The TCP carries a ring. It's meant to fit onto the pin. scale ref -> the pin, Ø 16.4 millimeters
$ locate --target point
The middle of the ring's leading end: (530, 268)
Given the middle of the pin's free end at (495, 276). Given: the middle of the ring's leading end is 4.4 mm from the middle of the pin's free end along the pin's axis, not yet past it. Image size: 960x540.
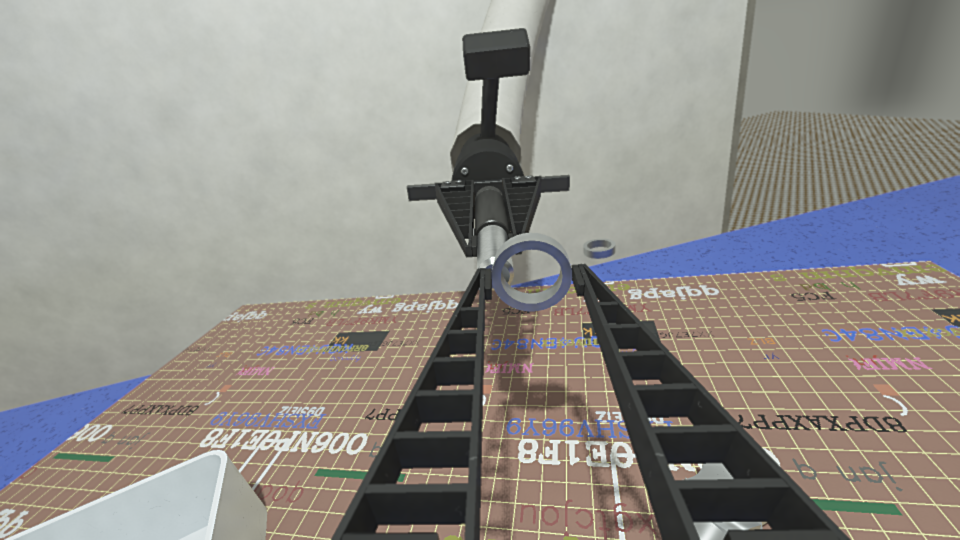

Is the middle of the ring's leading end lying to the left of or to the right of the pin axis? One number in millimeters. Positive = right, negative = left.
15.3
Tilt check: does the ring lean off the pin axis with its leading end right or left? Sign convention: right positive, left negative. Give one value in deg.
6
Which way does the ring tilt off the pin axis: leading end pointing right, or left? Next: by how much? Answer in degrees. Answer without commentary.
Right, 6°
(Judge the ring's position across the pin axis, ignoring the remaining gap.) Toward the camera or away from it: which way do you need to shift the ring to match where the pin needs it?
Away
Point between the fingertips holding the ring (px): (531, 272)
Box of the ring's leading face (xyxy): [492, 232, 569, 300]
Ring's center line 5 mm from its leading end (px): (531, 273)
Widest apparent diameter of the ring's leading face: 77 px
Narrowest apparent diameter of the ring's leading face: 68 px
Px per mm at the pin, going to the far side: 2.0
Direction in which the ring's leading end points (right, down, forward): [0.09, -0.46, 0.88]
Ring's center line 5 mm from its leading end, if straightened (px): (532, 273)
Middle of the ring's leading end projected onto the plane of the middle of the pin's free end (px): (529, 263)
